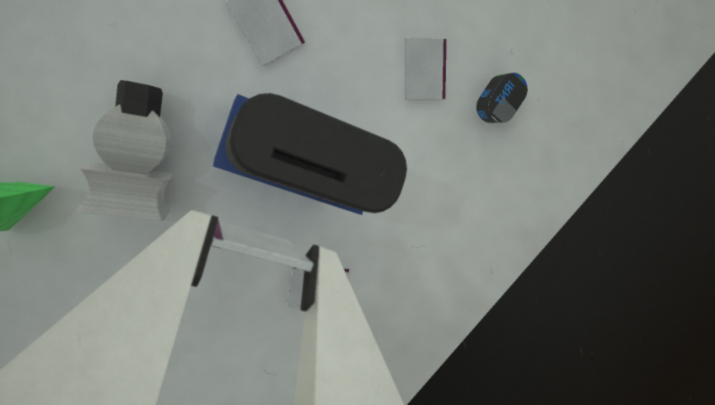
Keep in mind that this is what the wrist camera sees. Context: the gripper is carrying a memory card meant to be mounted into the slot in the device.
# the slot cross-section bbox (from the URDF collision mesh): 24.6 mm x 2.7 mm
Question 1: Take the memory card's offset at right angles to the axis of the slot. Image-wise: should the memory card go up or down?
Up

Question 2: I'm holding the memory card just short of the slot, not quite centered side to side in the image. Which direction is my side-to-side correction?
Rightward.

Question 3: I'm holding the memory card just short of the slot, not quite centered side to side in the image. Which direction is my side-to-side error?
Leftward.

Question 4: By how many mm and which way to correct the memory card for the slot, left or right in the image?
19.0 mm right
